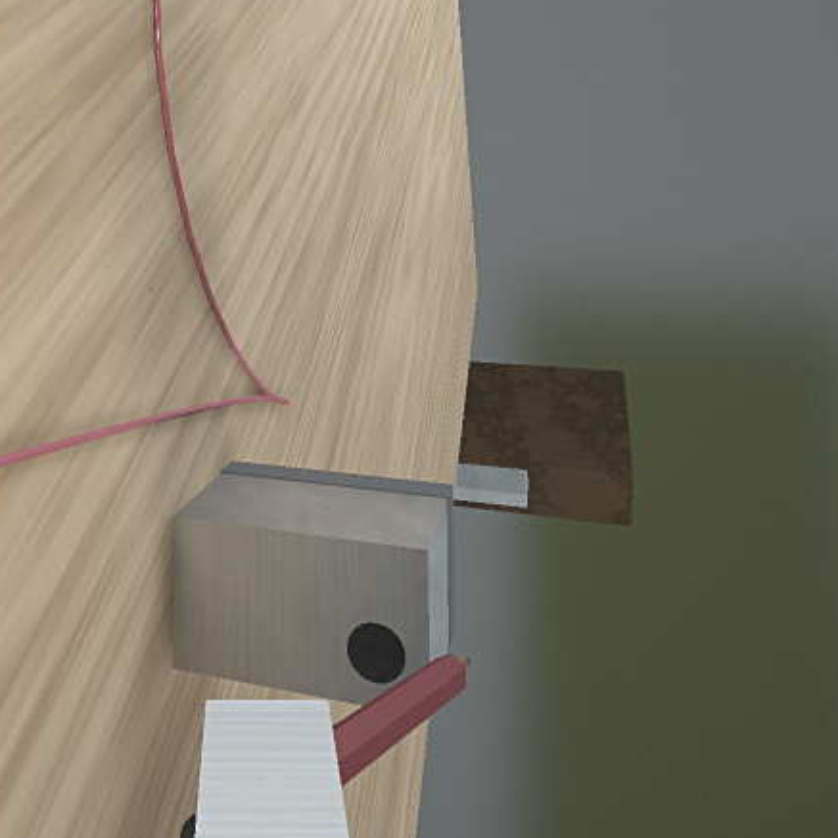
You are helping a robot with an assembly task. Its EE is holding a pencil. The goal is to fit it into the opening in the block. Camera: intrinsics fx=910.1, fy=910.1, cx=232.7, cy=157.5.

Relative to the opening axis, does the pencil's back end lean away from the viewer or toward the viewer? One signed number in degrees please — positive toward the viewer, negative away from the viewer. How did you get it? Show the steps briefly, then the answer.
Leading end at (468, 660)
50 mm back along its center line: (390, 716)
If it were straight, that would be at (442, 790)
The difference has a component of 37.1 px toward the viewer
At about 4.97 px/mm, that's 37.1 / 4.97 = 7.5 mm
Its back end leans asin(7.5 / 50) = 9° that way, so its leading end points away from the viewer
Answer: 9
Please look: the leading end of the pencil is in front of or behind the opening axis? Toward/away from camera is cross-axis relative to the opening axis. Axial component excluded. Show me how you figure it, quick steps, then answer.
Leading end at (468, 660), opening at (376, 653)
Gap along the axis ≈ 2.9 mm
Pushed straight in, it lands at (469, 654)
Its miss has a component of 38.6 px toward the viewer
Scale that way ≈ 3.89 px/mm
Offset = 38.6 / 3.89 = 9.9 mm
Answer: In front
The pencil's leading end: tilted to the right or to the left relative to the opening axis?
Right
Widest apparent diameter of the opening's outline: 65 px
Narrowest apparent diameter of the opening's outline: 54 px
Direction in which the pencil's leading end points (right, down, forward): [0.52, 0.23, 0.82]
